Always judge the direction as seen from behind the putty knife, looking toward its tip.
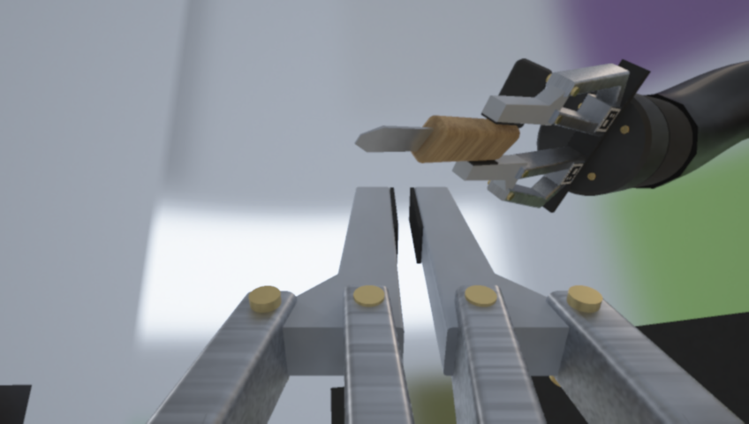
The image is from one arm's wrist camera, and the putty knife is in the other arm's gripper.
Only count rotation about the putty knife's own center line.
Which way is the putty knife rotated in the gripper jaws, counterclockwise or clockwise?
counterclockwise

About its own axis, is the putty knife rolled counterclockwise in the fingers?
yes
